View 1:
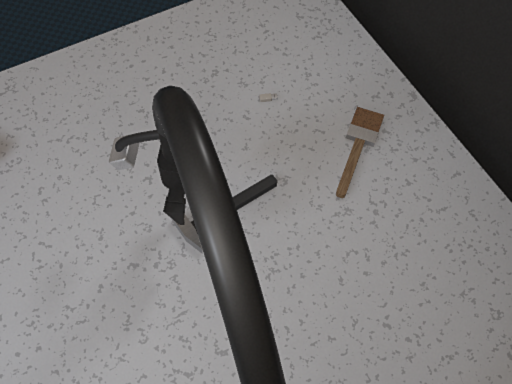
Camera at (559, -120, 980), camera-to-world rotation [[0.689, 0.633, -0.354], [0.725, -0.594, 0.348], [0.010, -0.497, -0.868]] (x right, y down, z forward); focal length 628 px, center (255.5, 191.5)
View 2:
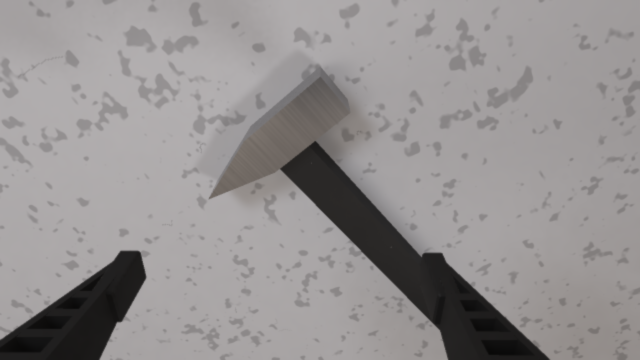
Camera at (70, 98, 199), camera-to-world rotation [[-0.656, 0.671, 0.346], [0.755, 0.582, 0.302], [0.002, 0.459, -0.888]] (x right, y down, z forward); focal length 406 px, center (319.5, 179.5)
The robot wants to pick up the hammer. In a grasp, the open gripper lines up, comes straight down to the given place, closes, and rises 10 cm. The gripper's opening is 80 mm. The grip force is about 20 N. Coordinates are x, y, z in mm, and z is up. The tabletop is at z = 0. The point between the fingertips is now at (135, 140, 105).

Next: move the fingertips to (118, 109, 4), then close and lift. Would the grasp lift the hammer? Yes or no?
No

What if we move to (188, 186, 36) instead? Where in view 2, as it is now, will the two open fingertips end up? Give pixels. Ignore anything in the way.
(222, 286) and (375, 287)
